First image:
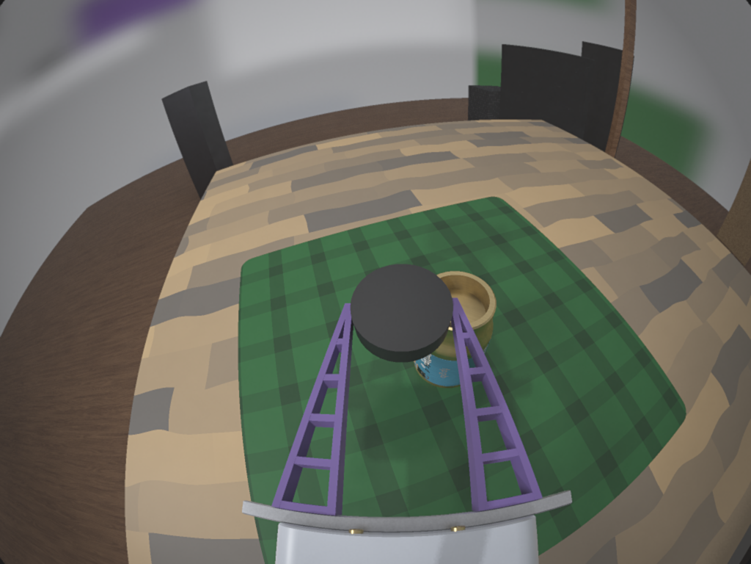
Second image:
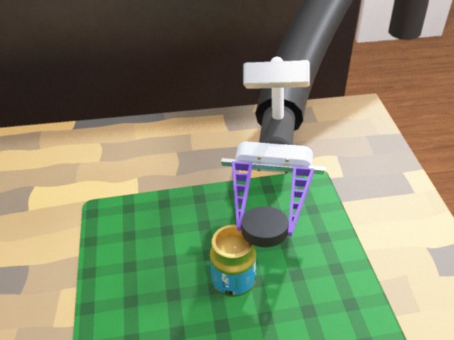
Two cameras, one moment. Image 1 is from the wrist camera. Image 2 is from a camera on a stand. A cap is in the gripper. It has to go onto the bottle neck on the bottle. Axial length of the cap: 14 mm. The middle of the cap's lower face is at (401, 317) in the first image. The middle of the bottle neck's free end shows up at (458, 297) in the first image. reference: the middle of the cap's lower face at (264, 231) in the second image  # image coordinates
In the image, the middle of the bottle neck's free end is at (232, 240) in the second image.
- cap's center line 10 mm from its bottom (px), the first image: (401, 307)
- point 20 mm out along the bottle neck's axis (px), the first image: (462, 272)
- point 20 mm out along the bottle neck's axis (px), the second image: (232, 228)
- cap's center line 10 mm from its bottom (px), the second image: (264, 224)
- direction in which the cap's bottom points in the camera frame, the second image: [0.03, 0.81, 0.58]
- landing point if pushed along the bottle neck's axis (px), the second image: (264, 233)
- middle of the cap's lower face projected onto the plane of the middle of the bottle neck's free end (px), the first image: (401, 321)
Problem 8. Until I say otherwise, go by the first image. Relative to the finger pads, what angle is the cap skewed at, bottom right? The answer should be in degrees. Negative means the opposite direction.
-1
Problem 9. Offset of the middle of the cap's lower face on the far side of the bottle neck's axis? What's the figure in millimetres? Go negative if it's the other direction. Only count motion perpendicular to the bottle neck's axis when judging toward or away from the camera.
-19.9
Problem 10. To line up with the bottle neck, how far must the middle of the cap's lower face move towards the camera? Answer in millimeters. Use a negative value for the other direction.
-19.9
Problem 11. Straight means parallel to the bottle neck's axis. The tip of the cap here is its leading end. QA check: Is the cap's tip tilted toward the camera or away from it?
The tip is tilted 7° away from the camera.
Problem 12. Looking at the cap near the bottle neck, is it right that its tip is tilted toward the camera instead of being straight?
No
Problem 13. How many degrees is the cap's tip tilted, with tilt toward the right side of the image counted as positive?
-2°
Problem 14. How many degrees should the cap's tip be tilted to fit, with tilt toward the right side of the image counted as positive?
2°
